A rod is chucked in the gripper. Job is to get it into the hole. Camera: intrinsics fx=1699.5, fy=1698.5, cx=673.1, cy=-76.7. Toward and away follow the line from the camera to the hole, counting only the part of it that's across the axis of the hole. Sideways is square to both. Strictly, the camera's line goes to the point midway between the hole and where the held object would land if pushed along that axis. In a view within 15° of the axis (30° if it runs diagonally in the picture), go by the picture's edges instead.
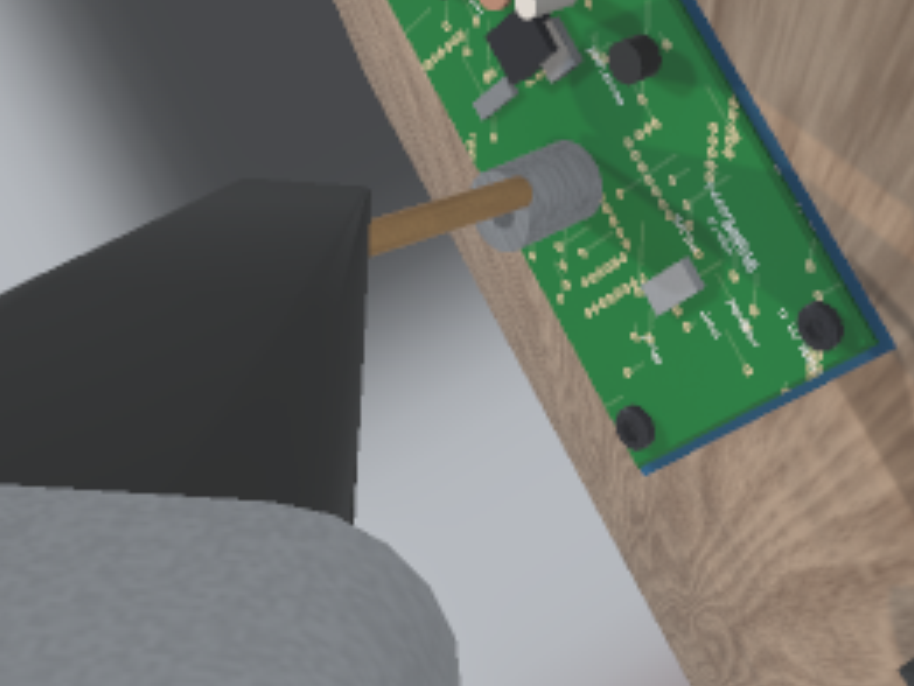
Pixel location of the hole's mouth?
[498, 211]
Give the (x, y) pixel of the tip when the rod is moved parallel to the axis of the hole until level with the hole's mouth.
[562, 174]
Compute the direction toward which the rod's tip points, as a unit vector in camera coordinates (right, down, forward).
[0.65, -0.10, 0.75]
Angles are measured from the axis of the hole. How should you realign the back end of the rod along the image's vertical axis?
Tilt it down
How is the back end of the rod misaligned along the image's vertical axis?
Tilted up
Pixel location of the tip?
[520, 191]
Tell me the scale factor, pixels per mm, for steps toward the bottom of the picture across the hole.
7.2
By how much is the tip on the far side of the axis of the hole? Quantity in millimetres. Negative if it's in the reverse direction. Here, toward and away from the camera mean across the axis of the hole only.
-15.1
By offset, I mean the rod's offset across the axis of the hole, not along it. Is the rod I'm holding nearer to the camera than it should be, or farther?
It's nearer than it should be.
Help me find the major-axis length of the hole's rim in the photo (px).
37 px
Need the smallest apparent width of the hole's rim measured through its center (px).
24 px
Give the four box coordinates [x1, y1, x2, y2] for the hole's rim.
[485, 193, 511, 229]
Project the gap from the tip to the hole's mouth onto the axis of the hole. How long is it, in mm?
7.8 mm
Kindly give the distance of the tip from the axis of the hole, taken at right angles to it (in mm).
15.2 mm
